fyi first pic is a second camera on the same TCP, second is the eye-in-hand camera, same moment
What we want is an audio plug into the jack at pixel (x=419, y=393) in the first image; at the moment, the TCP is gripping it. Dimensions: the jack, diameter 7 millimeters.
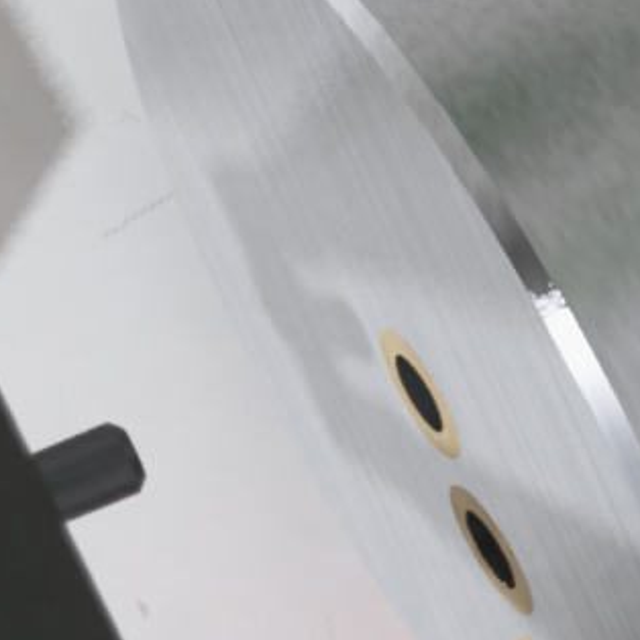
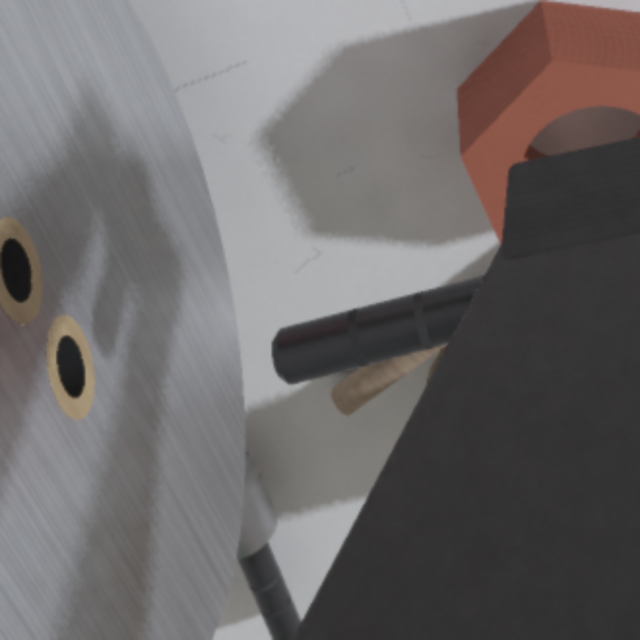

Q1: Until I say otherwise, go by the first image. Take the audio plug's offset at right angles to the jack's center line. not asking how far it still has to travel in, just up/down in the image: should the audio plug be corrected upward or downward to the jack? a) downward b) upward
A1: a
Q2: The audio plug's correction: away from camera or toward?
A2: Away from the camera.
